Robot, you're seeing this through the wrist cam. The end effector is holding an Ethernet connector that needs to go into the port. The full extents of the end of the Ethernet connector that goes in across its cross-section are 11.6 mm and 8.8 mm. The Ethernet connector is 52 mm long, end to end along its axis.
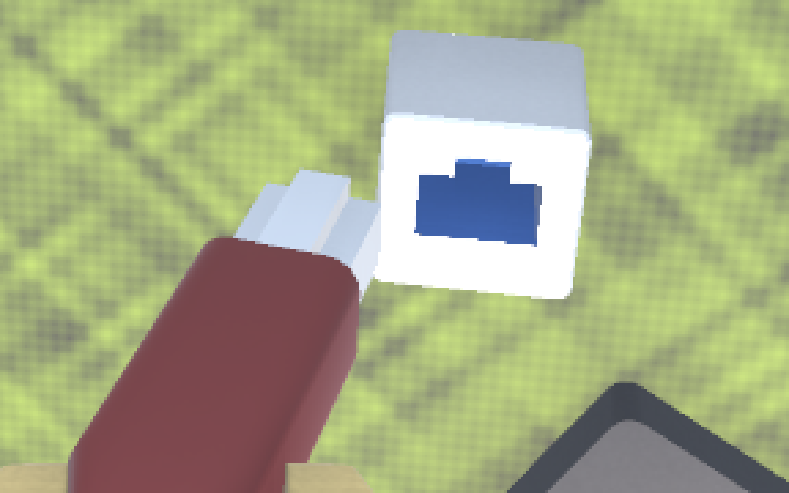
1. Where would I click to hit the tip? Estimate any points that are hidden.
[324, 220]
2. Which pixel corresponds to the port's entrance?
[478, 209]
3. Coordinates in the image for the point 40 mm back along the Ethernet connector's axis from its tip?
[187, 468]
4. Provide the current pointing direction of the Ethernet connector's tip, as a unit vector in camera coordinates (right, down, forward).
[0.34, -0.42, 0.84]
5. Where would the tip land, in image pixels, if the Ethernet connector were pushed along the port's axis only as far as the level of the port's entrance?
[325, 208]
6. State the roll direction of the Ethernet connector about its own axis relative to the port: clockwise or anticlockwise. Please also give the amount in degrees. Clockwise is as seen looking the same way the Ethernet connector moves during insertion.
Anticlockwise, 2°
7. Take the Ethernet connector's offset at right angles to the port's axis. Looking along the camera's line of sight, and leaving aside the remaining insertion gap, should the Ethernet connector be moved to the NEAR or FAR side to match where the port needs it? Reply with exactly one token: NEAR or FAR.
NEAR
